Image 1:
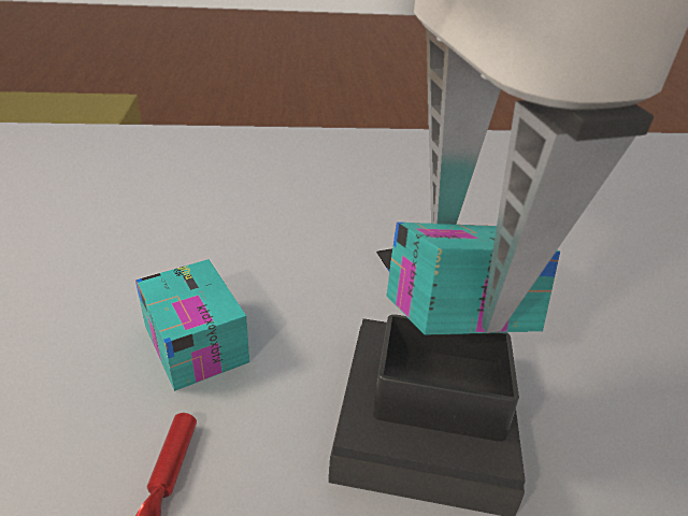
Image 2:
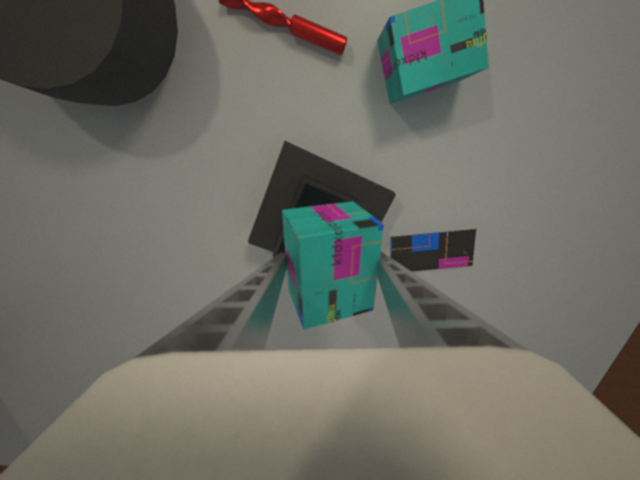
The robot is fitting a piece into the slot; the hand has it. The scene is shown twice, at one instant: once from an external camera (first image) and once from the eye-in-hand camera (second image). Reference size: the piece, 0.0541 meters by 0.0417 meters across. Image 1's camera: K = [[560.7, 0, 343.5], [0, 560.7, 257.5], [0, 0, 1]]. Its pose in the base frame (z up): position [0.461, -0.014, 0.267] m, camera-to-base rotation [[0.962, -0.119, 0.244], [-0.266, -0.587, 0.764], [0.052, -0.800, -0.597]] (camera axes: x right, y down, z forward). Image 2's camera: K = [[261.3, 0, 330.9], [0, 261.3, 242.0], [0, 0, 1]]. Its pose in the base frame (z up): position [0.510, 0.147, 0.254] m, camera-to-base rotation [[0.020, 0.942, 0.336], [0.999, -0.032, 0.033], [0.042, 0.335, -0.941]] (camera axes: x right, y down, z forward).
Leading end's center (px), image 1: (461,313)
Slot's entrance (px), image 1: (448,353)
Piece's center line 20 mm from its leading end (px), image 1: (468,269)
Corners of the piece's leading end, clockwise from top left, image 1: (386,296), (490,296), (542,331), (424,334)
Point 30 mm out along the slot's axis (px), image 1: (459,300)
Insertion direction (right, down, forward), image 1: [-0.07, 0.85, 0.52]
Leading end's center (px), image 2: (319,247)
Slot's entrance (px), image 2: (319,232)
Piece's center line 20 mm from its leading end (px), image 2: (331,264)
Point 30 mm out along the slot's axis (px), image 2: (323,249)
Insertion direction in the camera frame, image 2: [-0.13, -0.37, 0.92]
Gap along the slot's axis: 24 mm
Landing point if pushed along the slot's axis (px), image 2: (316,233)
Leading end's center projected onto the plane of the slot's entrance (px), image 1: (451,356)
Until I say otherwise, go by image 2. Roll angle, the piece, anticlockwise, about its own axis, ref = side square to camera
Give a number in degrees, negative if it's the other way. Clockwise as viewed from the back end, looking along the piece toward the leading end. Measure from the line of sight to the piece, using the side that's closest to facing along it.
-30
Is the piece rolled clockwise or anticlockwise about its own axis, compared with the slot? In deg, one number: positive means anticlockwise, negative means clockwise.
25
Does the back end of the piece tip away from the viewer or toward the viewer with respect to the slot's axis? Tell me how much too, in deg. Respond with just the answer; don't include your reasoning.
Away, 9 degrees
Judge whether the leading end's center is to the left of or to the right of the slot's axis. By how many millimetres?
Left, 2 mm
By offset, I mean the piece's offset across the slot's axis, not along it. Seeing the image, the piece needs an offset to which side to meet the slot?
The right
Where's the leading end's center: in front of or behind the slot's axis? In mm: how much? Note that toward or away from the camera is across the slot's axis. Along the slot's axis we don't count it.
0 mm
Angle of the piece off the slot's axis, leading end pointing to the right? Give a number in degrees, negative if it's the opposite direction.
-13
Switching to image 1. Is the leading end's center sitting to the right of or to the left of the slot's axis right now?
Right
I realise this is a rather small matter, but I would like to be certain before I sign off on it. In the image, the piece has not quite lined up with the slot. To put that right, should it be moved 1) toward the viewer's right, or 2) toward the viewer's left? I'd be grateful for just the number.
2
